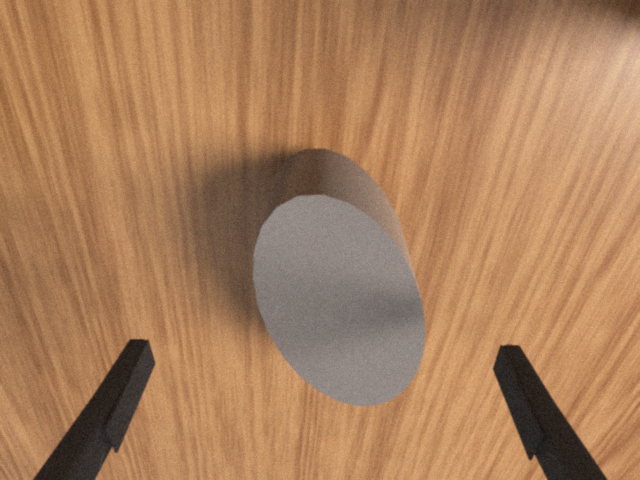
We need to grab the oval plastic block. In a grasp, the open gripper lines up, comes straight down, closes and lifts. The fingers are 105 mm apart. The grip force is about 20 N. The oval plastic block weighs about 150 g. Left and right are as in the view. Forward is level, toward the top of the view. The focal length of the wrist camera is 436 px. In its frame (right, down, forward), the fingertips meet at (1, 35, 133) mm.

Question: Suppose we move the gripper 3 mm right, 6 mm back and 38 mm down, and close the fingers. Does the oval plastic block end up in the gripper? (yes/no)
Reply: yes
